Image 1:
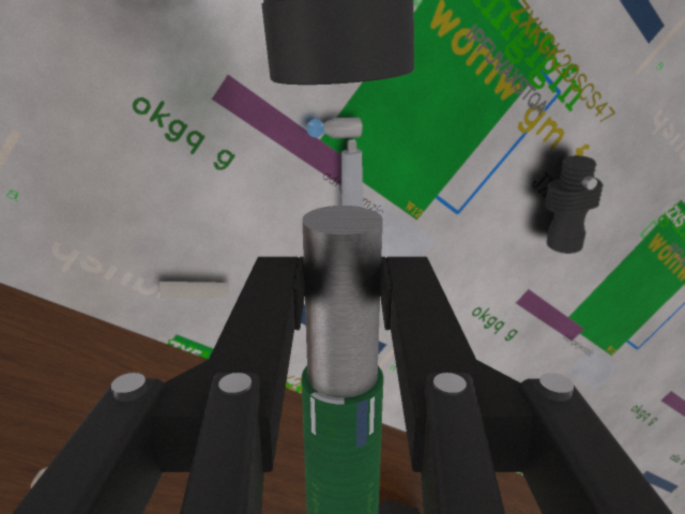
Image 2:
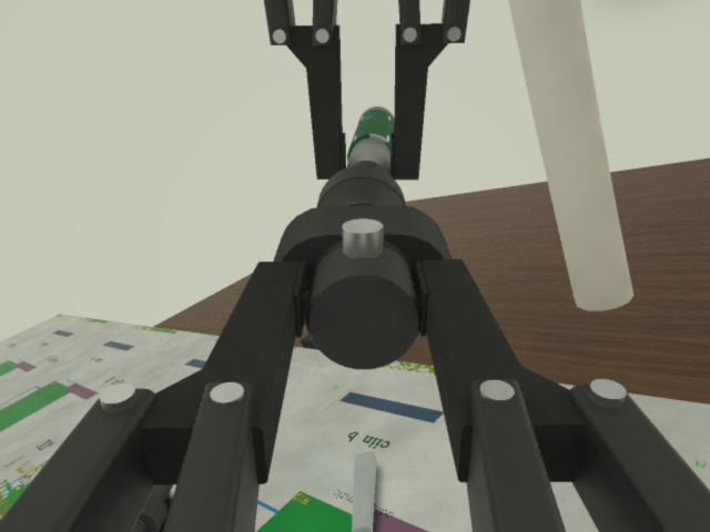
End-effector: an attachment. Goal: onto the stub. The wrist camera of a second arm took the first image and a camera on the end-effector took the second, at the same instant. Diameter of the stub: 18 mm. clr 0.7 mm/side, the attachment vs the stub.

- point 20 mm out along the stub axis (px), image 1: [342, 128]
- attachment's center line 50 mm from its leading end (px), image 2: [362, 274]
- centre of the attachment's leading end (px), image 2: [361, 208]
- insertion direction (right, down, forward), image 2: [0.07, -0.41, 0.91]

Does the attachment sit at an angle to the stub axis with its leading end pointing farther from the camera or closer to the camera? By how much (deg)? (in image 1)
0°

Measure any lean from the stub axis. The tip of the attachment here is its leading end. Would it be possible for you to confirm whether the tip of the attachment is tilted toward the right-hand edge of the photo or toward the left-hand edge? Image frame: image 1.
It is tilted toward the right-hand edge.

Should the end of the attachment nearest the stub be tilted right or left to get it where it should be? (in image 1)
left
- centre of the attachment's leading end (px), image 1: [342, 74]
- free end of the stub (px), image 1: [342, 219]
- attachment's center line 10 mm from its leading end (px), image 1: [338, 19]
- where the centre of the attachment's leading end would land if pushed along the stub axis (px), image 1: [342, 219]
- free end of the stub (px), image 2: [366, 184]
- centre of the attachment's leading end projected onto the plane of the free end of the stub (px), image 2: [366, 183]
